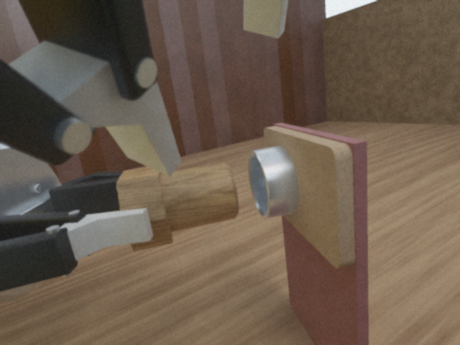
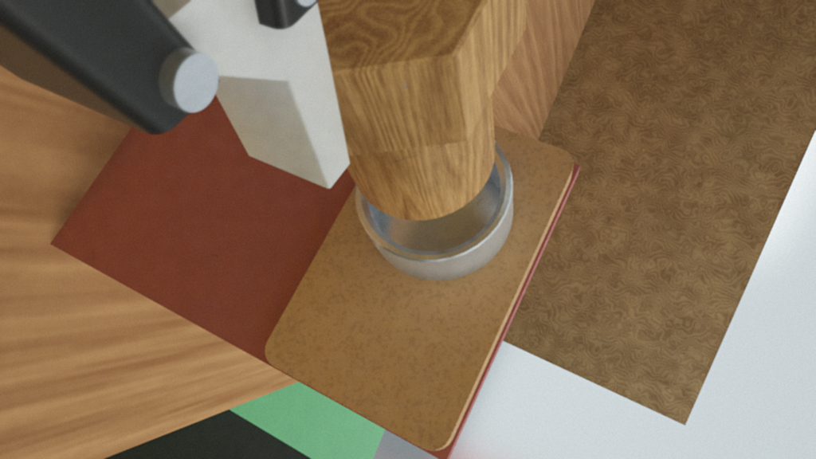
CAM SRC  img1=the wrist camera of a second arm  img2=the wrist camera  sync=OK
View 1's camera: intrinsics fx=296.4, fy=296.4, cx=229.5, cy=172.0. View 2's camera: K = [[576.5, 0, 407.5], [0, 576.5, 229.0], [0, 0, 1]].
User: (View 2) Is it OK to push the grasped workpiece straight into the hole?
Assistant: Yes. It's lined up and straight, so guide it straight in.
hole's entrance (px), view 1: (257, 184)
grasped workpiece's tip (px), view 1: (232, 189)
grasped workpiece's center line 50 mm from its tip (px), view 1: (140, 207)
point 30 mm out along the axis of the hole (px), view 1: (204, 195)
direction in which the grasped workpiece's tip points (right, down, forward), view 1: [0.97, -0.18, 0.16]
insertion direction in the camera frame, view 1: [0.97, -0.18, 0.17]
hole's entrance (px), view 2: (431, 185)
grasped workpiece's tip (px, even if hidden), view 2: (423, 157)
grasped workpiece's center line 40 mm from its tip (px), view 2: (387, 36)
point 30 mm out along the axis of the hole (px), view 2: (411, 120)
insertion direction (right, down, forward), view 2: [0.17, 0.36, 0.92]
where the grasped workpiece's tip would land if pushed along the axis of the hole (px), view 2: (431, 185)
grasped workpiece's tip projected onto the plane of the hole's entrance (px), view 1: (257, 184)
